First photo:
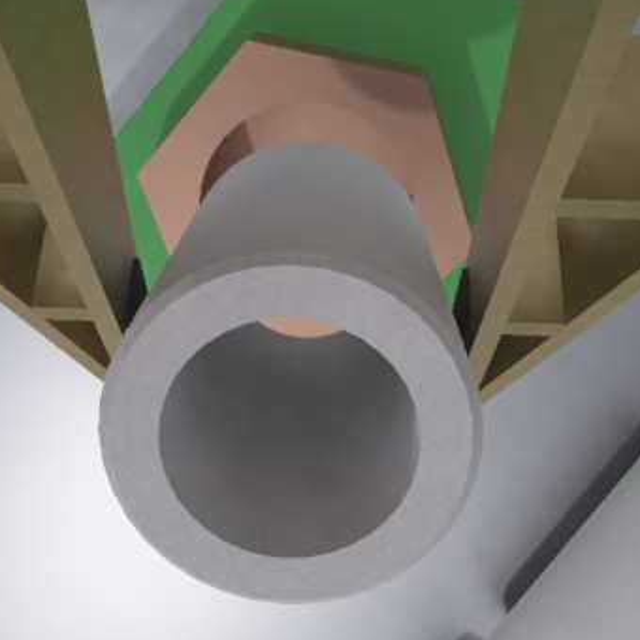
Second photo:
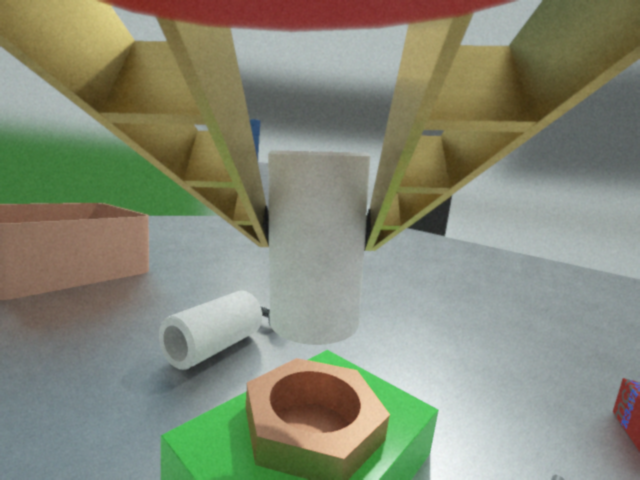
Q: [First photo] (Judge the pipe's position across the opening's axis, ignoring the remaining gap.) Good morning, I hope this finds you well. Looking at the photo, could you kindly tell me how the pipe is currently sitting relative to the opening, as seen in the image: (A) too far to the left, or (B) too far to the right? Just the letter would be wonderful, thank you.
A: B

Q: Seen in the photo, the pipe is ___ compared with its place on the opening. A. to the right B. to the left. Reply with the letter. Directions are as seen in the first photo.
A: A

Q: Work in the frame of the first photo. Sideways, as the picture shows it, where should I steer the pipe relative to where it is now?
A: Further left

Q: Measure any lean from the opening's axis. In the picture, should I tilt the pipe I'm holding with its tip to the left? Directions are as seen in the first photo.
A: No

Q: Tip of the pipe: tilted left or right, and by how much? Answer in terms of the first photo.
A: Left by 3°

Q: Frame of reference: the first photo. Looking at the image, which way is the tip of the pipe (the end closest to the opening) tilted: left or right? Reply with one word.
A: left

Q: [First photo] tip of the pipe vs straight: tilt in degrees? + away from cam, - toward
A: +5°

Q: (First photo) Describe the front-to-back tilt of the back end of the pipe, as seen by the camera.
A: Leaning toward the camera

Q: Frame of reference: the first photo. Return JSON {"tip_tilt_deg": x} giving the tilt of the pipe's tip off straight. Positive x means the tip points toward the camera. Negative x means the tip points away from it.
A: {"tip_tilt_deg": -5}

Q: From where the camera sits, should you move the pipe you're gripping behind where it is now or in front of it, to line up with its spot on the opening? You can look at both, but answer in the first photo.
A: Behind

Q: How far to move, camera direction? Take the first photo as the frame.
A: 3.8 mm away from the camera.

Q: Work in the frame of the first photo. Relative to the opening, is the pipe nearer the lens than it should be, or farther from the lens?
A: Nearer
